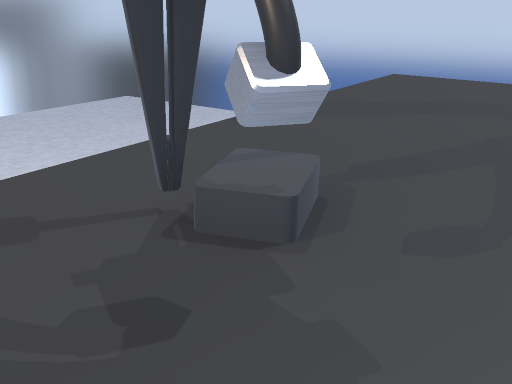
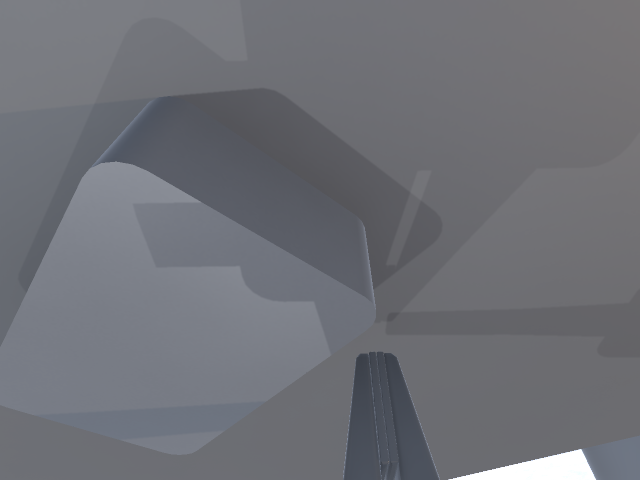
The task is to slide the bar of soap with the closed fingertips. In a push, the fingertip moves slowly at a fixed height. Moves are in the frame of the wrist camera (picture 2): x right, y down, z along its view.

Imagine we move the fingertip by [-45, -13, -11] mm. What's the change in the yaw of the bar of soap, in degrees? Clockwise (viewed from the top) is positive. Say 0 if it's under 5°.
0
